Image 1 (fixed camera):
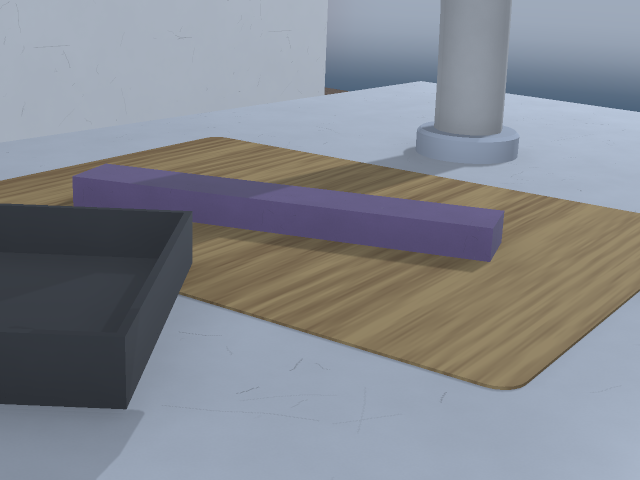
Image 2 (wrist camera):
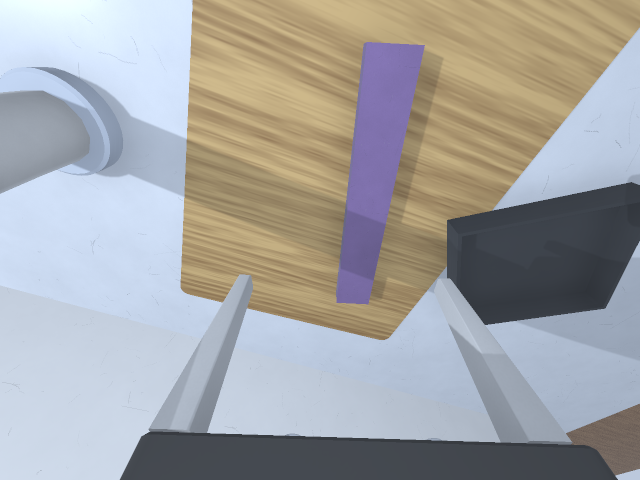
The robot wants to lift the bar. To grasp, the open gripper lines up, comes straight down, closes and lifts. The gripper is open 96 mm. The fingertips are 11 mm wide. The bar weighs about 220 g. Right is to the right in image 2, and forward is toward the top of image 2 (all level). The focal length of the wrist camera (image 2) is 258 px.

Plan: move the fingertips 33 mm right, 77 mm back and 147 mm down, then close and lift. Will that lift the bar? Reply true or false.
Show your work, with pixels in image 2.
Open fingertips: (320, 242) and (403, 243)
Their height above the table: 13 mm
Way in: clear.
The fingers overlap it by 8 mm from their tips.
Width at the pads: 42 mm
Once gripped, the pads press on it head-on.
Weight: about 220 g
Center of mass: (366, 206), 45 mm horizontally from the middle of where it's gripped
The pads can hold that.
Answer: true
